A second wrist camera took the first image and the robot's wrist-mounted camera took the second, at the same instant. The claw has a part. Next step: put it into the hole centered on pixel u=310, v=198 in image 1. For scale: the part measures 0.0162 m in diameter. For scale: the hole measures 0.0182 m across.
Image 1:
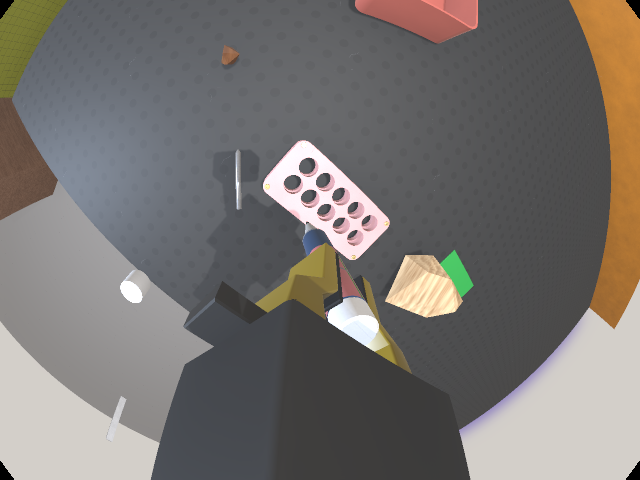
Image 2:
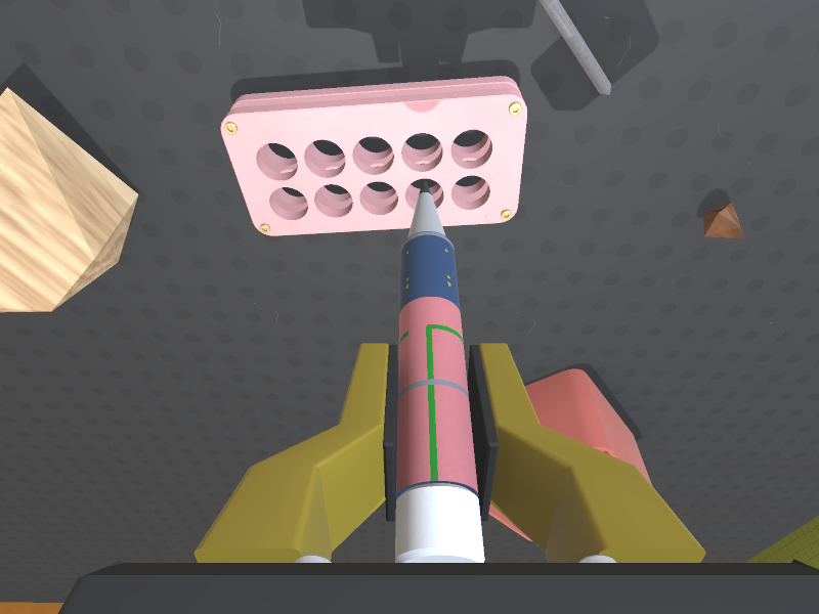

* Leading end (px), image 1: (307, 222)
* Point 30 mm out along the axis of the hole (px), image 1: (314, 207)
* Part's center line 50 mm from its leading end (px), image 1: (318, 247)
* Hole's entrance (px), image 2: (422, 153)
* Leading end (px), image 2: (424, 182)
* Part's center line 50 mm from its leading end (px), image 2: (428, 280)
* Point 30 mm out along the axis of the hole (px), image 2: (423, 189)
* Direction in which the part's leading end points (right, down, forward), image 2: [0.00, -0.73, 0.68]
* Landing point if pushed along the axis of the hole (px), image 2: (422, 128)
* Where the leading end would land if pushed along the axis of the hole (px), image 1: (302, 206)
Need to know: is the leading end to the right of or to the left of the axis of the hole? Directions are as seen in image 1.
Left
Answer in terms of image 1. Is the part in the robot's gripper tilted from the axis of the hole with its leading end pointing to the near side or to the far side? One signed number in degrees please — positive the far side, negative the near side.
+1
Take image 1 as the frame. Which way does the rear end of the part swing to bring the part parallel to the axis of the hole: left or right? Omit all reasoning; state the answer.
Left
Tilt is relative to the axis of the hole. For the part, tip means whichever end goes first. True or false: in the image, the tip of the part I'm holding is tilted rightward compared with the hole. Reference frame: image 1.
False
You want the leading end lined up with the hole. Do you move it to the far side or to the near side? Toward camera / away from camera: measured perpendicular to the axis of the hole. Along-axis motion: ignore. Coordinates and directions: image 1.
Near side
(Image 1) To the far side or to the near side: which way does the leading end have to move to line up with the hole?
Near side
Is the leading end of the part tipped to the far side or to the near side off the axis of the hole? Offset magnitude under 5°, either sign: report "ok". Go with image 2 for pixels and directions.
ok
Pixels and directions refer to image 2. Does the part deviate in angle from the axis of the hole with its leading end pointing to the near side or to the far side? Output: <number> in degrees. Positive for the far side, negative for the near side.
-3
